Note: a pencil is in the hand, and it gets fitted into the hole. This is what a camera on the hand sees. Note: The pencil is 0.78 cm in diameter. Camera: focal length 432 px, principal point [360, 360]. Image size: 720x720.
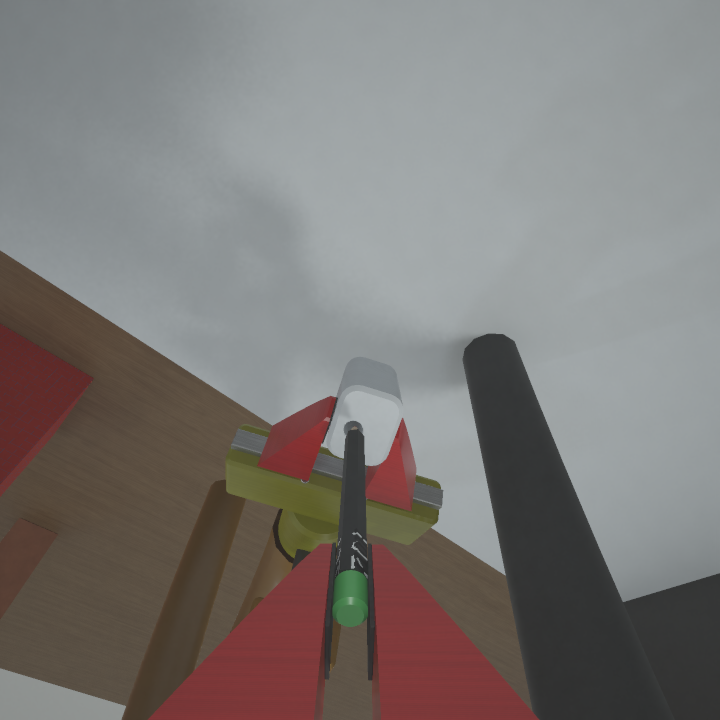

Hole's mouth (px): [353, 430]
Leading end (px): [354, 426]
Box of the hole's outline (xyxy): [343, 421, 362, 438]
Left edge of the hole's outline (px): [343, 429]
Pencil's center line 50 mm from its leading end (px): [353, 492]
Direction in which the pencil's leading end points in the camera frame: [0.00, -0.26, 0.96]
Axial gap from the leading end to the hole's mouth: 4 mm
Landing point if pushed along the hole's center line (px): [355, 422]
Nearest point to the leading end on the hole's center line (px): [352, 434]
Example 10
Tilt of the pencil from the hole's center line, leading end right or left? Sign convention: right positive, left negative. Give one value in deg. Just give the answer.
-1
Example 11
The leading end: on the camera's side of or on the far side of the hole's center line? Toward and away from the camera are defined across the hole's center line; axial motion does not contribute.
Camera's side
